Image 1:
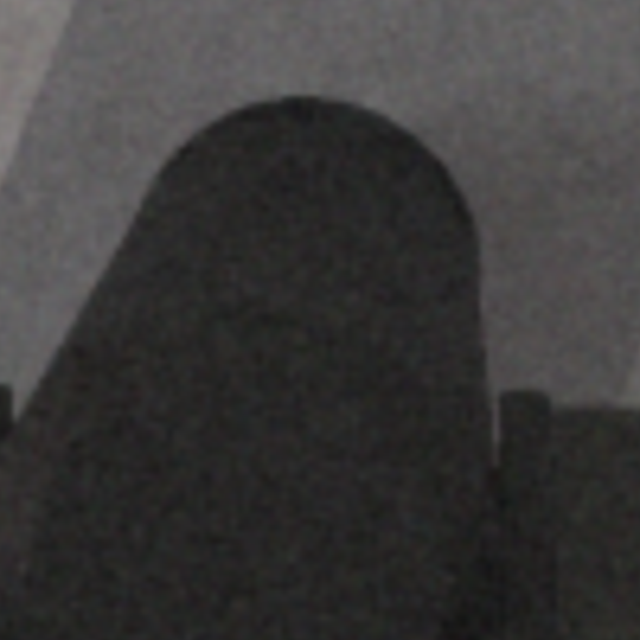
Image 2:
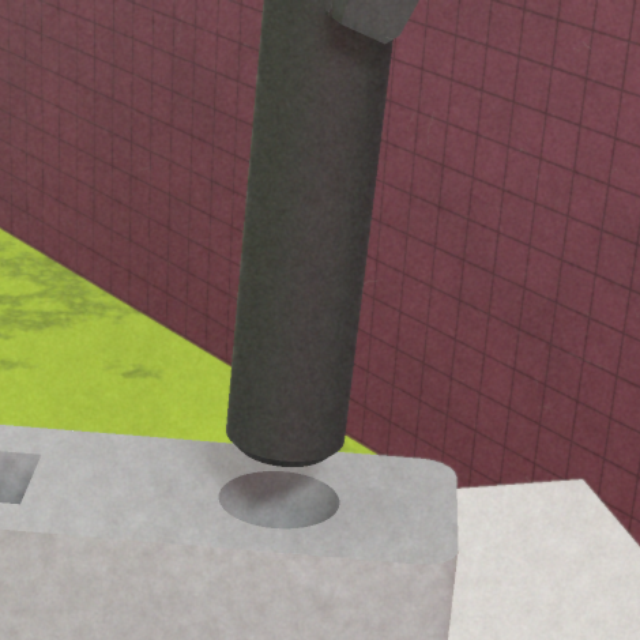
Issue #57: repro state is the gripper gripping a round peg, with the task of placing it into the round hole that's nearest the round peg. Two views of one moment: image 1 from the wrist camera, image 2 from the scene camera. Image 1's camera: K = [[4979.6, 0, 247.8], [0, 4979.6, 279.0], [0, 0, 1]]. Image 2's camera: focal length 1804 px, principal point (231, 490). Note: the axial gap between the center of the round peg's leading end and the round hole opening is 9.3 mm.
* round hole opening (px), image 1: (303, 275)
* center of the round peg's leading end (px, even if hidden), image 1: (298, 292)
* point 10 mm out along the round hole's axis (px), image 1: (299, 287)
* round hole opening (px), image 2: (279, 499)
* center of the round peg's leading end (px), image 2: (283, 446)
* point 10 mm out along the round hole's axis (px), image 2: (282, 442)
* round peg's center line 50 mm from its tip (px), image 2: (316, 130)
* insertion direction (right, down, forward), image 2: [-0.04, 0.88, 0.47]
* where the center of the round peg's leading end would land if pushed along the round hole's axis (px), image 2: (280, 499)
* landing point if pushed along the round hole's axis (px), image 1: (303, 279)
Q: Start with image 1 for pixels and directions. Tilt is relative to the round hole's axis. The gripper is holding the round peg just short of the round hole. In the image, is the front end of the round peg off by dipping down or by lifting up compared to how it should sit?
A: up
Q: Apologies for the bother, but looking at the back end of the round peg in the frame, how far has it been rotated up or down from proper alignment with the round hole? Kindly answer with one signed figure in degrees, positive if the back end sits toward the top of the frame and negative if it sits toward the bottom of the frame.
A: -2°
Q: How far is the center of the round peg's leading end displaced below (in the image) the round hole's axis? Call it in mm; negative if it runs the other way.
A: +0.3
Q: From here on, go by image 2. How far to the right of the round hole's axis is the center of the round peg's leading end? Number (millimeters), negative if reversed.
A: +0.3
